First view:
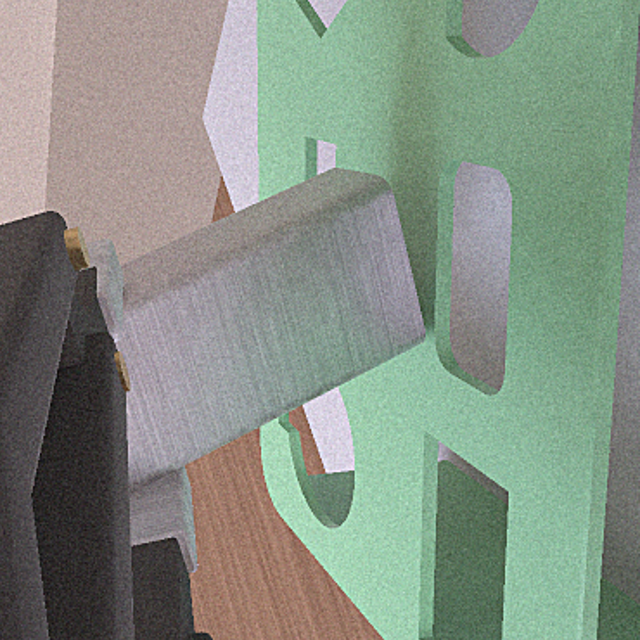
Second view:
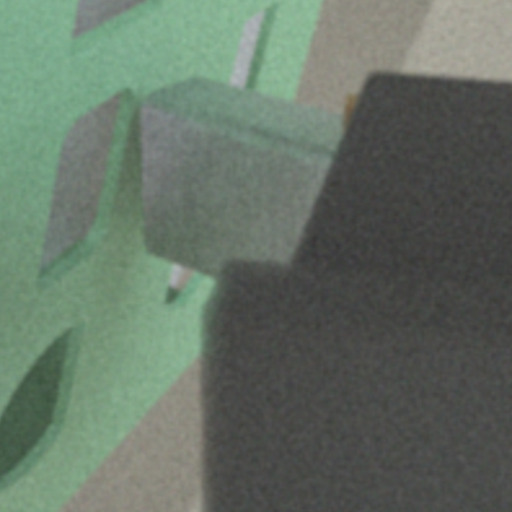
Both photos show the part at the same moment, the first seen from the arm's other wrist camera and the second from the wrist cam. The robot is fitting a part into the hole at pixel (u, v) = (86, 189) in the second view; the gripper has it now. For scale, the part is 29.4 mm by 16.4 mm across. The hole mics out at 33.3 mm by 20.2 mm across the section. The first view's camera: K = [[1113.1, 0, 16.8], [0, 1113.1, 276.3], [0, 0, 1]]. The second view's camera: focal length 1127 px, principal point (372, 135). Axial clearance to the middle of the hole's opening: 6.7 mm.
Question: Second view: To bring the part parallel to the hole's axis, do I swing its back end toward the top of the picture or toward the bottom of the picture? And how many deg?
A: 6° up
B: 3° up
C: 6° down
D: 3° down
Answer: C
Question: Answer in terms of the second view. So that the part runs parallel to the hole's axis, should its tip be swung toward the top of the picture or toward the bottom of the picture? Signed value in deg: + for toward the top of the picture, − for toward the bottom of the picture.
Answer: 6
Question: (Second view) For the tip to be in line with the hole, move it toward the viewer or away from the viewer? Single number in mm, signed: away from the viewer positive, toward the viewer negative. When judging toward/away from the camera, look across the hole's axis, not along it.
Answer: -13.7
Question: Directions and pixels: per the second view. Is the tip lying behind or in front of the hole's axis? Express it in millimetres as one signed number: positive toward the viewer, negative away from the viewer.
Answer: -13.7
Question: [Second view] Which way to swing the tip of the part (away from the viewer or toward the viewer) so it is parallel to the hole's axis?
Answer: toward
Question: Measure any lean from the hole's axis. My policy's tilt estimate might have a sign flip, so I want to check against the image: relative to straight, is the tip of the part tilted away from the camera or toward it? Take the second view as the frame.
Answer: The tip is tilted away from the camera.
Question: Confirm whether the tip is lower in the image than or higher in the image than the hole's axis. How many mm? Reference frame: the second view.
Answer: 10.0 mm higher
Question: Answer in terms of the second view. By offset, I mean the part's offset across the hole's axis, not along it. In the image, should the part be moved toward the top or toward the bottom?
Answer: Bottom
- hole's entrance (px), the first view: (470, 276)
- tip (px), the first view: (376, 255)
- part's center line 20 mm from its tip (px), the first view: (273, 305)
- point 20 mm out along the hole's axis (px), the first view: (340, 287)
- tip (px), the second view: (175, 165)
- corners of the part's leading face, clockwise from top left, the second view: (140, 96), (206, 72), (207, 227), (144, 260)
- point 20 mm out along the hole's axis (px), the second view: (194, 244)
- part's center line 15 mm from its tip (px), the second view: (244, 188)
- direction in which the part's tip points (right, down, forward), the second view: [-0.84, -0.23, 0.49]
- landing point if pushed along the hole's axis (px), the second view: (142, 149)
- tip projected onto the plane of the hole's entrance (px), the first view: (415, 251)
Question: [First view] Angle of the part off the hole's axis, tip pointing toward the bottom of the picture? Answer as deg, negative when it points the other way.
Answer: -19
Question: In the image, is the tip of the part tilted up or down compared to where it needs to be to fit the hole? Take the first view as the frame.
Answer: up
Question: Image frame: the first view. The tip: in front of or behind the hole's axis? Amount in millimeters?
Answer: 16.4 mm behind
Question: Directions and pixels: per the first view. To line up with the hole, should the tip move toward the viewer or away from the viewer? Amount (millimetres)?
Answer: 16.4 mm toward
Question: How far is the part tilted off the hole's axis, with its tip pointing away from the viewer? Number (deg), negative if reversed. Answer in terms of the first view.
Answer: 8
